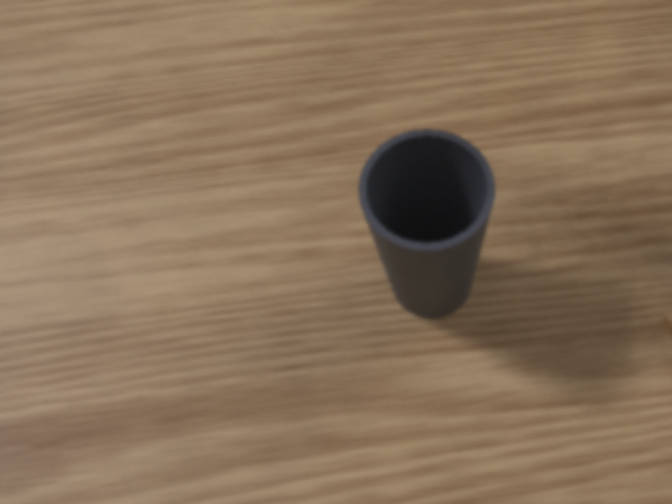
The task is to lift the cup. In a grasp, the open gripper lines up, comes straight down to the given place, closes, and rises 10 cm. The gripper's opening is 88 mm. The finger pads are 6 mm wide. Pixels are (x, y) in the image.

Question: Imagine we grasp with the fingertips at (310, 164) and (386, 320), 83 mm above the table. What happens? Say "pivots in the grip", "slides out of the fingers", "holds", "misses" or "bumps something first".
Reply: misses
